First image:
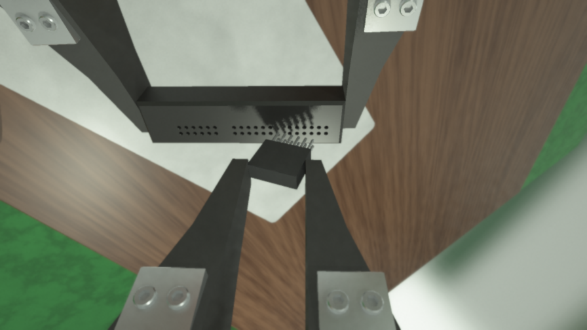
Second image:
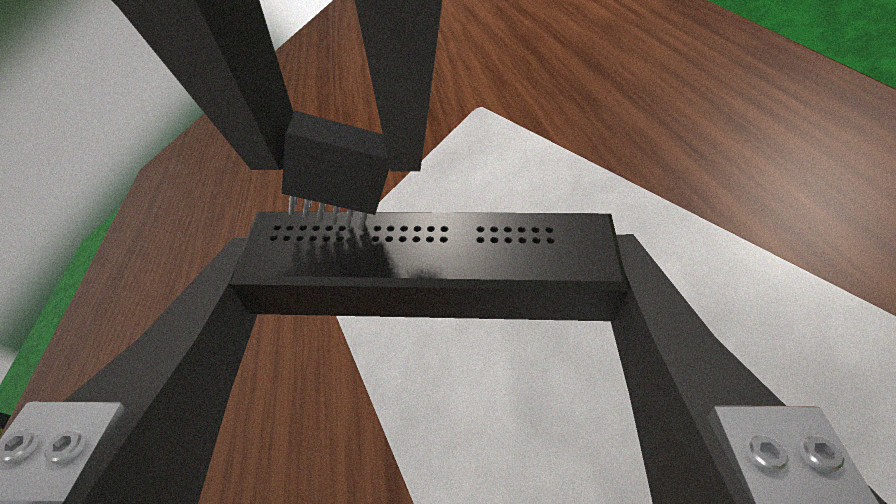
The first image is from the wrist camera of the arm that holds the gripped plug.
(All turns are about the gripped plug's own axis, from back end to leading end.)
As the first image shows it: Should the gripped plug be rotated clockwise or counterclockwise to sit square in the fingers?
Clockwise
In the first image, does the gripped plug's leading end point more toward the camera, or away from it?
Away
